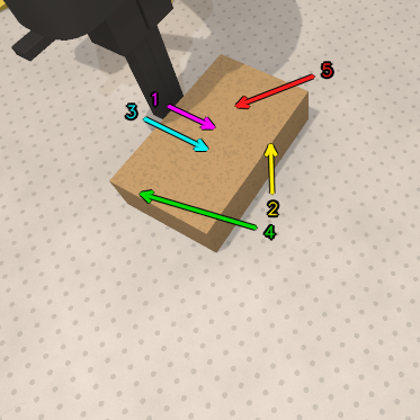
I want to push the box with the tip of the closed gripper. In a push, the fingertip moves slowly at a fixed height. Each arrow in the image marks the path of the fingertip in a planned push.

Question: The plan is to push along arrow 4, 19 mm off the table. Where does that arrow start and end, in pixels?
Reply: From [254, 227] to [141, 194]

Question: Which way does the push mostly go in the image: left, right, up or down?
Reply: left

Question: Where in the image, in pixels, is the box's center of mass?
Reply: [218, 146]

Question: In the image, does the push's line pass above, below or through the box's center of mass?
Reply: Below it

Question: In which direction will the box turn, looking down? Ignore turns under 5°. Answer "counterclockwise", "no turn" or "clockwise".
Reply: clockwise
